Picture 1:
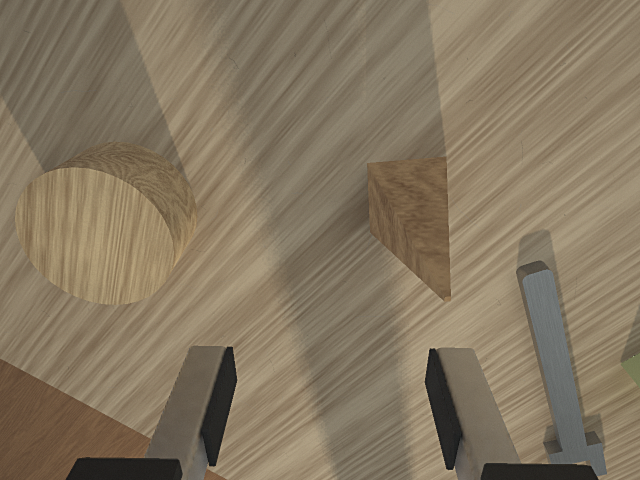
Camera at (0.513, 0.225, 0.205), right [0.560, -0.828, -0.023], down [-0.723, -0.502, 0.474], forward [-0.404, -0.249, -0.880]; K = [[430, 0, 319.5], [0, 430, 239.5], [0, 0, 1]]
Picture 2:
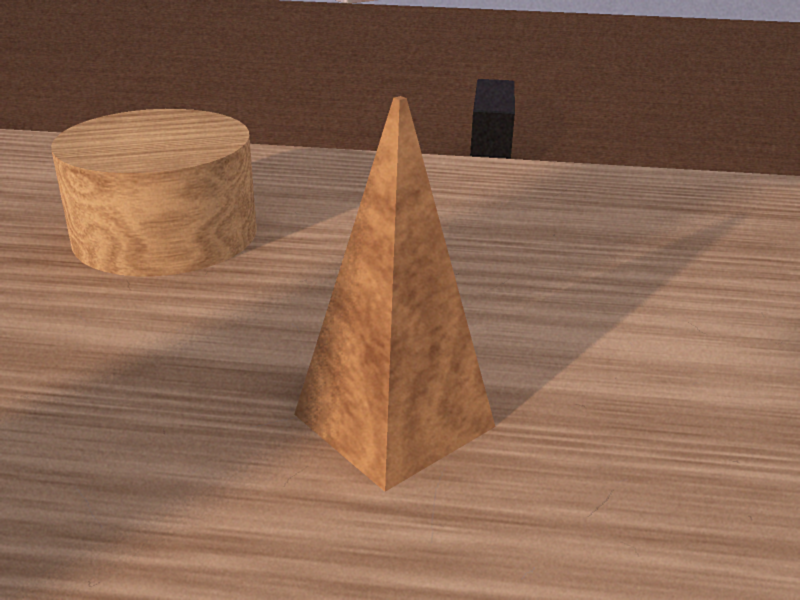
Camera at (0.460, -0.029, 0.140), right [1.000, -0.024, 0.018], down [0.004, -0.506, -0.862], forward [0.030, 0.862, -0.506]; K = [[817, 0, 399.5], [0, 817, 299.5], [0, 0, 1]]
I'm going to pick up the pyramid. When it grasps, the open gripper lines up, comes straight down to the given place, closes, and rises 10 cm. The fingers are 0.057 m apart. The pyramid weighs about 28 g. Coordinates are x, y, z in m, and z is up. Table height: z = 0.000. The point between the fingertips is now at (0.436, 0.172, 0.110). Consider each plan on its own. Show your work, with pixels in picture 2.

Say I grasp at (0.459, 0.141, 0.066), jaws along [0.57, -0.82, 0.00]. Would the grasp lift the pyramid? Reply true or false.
Open fingertips: (308, 160) and (452, 245)
Their height above the table: 0.066 m
Way in: clear.
The fingers overlap it by 0.022 m from their tips.
Width at the pads: 0.010 m
Once gripped, the pads press on it about 10° from head-on.
Weight: about 28 g
Center of mass: (395, 348), 0.003 m horizontally from the middle of where it's gripped
The pads can hold that.
Answer: true

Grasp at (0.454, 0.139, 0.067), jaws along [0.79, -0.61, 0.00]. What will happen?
Open fingertips: (256, 172) and (458, 237)
Their height above the table: 0.067 m
Way in: clear.
The fingers overlap it by 0.006 m from their tips.
They meet a corner or a slope.
That's too steep for friction to hold.
Answer: It slips out as the fingers close.

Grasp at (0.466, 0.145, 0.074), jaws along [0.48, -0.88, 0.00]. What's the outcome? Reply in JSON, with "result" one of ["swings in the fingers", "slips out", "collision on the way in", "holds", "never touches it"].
Open fingertips: (347, 124) and (477, 206)
Their height above the table: 0.074 m
Way in: clear.
The fingers overlap it by 0.014 m from their tips.
Width at the pads: 0.008 m
Once gripped, the pads press on it about 15° from head-on.
Weight: about 28 g
Center of mass: (395, 348), 0.000 m horizontally from the middle of where it's gripped
The pads can hold that.
Answer: {"result": "holds"}
